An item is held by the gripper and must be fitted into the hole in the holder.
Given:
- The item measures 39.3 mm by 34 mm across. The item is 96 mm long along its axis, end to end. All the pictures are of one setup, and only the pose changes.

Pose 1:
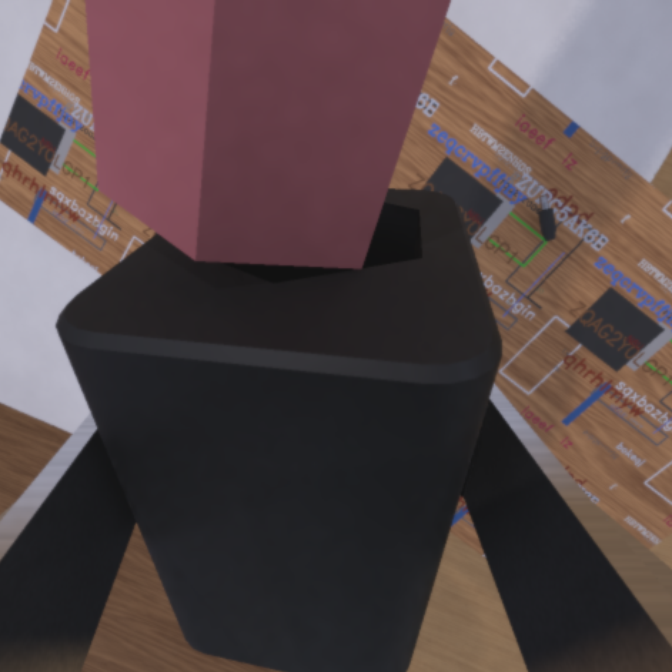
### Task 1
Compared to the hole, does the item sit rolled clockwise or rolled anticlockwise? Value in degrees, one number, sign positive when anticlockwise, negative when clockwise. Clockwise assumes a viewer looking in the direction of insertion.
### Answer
-1

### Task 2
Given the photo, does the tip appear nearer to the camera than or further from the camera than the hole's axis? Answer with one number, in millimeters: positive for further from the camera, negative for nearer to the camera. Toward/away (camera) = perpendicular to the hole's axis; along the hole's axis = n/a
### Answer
-3.0

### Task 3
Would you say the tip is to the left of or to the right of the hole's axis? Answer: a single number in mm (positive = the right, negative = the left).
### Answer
-7.7

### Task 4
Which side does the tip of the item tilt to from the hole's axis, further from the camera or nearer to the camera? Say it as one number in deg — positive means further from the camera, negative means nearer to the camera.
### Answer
3

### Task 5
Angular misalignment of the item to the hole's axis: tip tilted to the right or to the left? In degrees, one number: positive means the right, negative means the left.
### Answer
-13

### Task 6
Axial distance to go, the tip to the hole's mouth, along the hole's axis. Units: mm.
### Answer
4.3 mm

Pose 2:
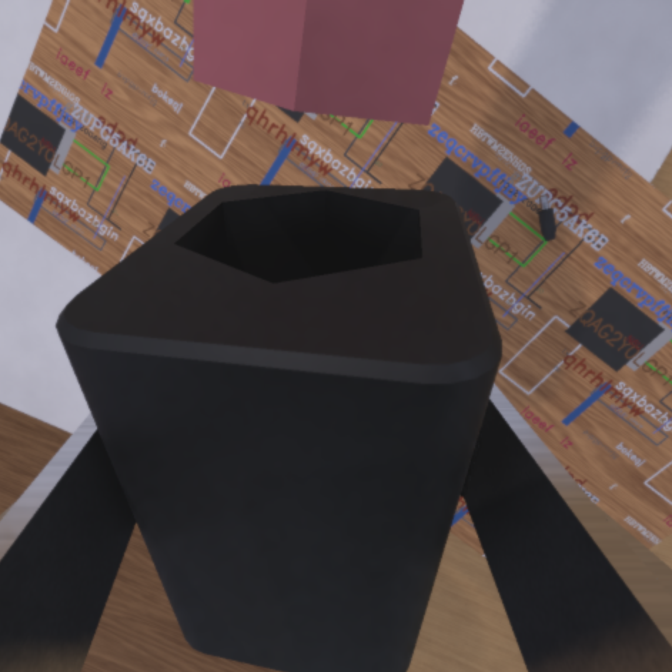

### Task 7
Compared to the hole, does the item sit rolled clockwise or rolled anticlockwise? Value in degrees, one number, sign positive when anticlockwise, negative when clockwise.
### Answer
0

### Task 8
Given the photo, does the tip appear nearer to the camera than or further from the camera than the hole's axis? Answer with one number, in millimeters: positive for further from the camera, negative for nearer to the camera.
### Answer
14.4

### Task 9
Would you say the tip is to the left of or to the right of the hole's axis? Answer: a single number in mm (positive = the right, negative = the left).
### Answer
2.4

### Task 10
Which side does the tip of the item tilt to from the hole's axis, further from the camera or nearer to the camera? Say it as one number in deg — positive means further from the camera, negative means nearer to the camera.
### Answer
1

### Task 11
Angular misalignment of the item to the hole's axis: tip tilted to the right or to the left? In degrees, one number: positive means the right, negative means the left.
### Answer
-9

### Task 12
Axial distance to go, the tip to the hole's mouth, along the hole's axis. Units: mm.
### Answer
15.9 mm

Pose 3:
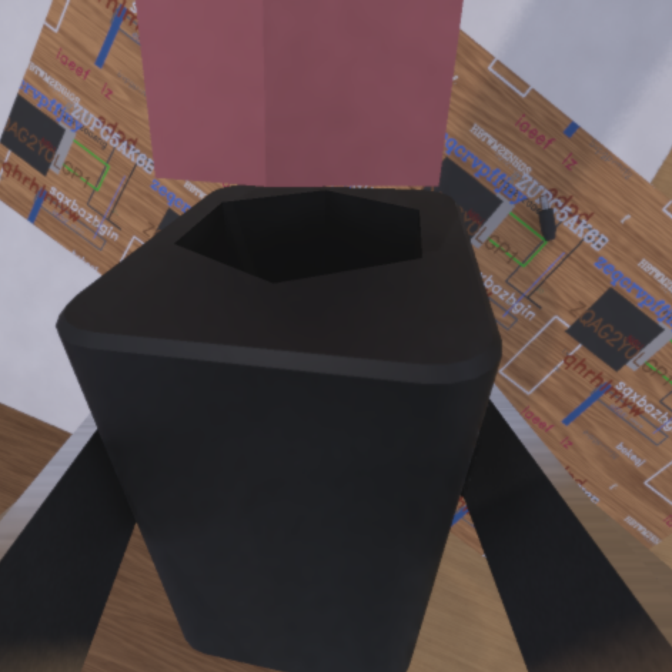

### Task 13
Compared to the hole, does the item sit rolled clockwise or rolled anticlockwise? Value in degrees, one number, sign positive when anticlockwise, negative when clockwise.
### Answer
0

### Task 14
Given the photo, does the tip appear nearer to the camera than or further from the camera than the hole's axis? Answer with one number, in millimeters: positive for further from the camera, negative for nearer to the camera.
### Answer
-2.6

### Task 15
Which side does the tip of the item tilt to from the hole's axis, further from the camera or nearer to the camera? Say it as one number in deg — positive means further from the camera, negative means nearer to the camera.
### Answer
-11

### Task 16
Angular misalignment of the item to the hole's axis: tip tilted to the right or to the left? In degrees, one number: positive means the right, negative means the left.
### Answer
-2

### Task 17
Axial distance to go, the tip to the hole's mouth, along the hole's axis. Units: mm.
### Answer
7.6 mm
